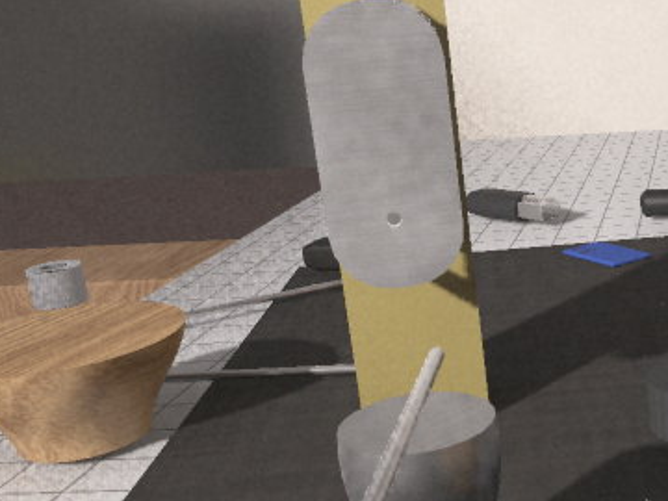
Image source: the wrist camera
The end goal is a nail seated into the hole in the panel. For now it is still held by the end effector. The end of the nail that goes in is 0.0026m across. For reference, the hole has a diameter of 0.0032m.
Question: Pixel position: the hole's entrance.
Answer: (393, 219)
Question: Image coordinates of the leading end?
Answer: (439, 347)
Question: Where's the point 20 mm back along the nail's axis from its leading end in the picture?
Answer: (419, 394)
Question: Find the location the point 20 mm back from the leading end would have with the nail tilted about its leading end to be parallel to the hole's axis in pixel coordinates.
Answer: (442, 391)
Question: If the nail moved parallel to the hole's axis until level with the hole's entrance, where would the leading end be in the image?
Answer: (435, 262)
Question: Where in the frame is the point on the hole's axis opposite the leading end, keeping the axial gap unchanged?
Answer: (385, 294)
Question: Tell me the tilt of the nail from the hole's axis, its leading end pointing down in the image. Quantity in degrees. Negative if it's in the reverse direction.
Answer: -1
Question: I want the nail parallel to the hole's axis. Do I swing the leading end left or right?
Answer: left
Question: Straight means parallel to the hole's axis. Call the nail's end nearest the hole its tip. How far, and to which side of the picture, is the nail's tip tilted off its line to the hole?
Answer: 9° to the right
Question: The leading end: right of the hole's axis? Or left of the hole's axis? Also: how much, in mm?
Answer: 8 mm right
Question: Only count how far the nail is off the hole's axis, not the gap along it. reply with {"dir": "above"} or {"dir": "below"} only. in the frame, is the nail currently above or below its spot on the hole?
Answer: {"dir": "below"}
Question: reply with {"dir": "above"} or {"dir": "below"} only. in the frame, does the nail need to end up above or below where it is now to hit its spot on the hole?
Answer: {"dir": "above"}
